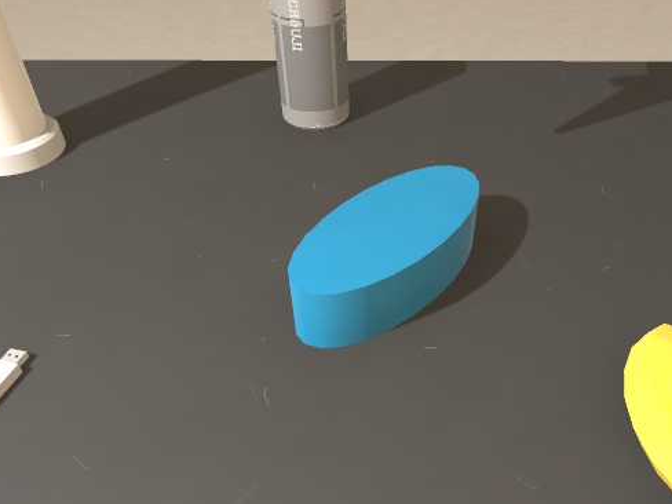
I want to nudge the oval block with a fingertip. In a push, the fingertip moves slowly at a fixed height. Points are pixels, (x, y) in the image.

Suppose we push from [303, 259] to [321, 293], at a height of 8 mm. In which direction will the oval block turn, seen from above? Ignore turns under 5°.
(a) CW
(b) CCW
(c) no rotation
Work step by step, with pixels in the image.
In the image, it goes mostly down.
The center of mass is at [390, 249]. Projected to the push's height, it's at [389, 266].
The push's line passes left of the center of mass.
Pushing down, left of the center of mass, turns it counterclockwise.
Answer: b
